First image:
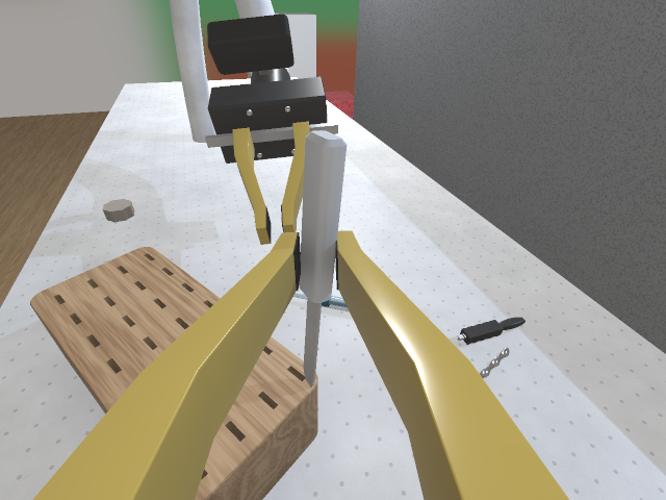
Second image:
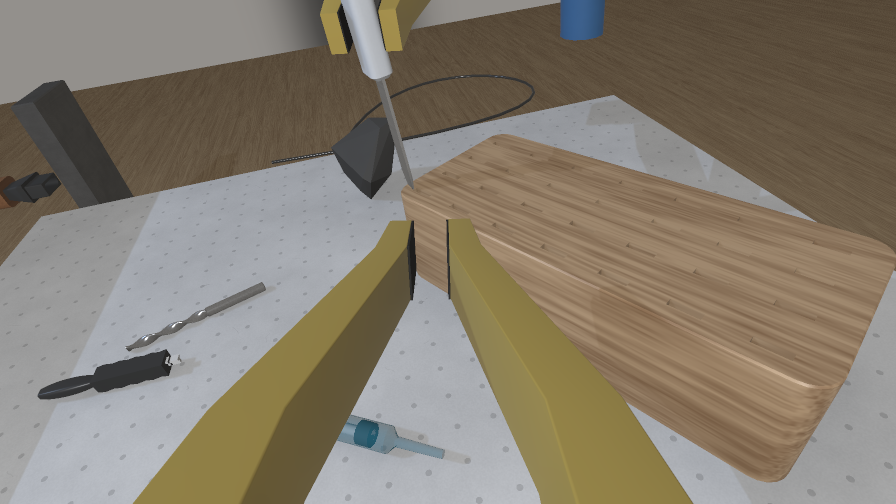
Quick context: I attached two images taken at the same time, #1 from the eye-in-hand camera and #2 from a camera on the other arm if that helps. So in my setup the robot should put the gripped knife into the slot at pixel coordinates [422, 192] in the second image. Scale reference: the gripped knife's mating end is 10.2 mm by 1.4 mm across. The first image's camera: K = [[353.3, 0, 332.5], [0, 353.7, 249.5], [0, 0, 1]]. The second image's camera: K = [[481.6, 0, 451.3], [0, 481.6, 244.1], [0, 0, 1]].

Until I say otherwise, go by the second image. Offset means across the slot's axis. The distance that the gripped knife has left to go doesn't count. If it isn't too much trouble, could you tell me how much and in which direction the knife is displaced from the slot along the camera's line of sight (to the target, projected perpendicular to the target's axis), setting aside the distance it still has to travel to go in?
7.5 mm away from the camera
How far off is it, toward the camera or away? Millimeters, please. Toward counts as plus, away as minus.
-7.5 mm
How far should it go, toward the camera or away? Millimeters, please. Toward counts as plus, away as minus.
+7.5 mm
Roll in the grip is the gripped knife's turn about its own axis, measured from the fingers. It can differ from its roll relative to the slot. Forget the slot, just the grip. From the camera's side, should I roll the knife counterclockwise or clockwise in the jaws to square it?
clockwise
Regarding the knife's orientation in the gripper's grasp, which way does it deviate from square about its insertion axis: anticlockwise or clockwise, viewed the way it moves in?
Anticlockwise
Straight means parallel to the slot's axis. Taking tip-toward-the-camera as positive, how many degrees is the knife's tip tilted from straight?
-4 degrees
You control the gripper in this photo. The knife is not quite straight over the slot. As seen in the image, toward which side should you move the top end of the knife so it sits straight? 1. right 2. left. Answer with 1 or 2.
1
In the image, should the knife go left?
No
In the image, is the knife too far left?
Yes
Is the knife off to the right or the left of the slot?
It's off to the left.
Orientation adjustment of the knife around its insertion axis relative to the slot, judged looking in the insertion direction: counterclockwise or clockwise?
counterclockwise
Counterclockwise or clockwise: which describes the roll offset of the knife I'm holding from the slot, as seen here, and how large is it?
Clockwise, 17°.
